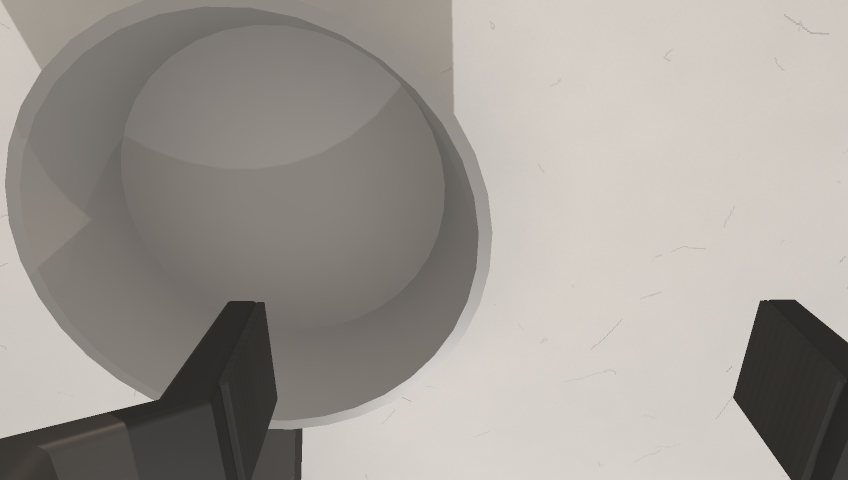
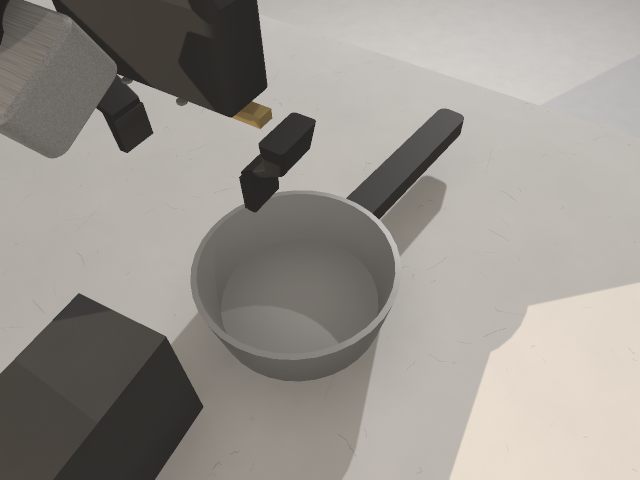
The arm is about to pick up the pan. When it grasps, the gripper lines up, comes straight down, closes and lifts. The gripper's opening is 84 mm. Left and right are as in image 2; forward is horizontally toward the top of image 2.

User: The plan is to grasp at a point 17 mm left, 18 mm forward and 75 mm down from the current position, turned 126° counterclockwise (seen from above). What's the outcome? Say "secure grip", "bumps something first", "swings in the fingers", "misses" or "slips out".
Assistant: bumps something first
